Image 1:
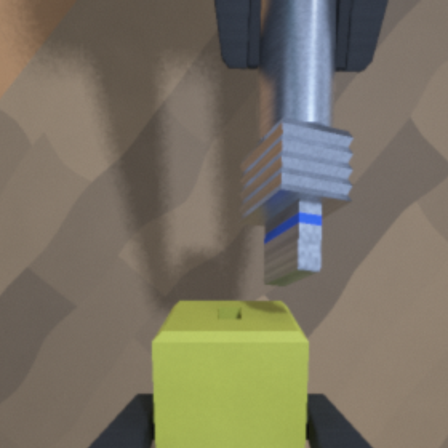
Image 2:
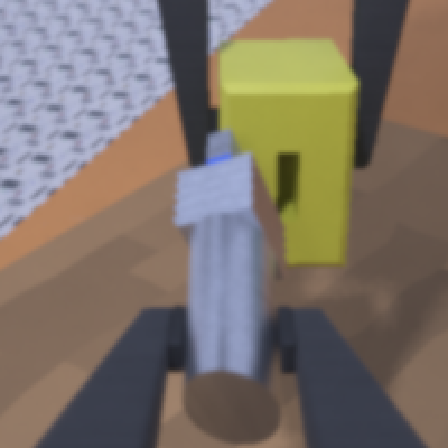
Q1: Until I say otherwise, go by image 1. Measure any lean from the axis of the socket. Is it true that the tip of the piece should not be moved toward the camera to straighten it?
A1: Yes

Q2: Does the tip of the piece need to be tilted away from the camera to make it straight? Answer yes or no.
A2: yes

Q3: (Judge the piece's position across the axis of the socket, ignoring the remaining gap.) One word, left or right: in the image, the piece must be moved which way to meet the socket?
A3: left

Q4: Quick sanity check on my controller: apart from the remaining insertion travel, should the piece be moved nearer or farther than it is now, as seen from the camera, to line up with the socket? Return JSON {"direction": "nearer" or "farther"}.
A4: {"direction": "farther"}

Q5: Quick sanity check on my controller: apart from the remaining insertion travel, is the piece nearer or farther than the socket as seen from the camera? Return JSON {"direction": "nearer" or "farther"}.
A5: {"direction": "nearer"}
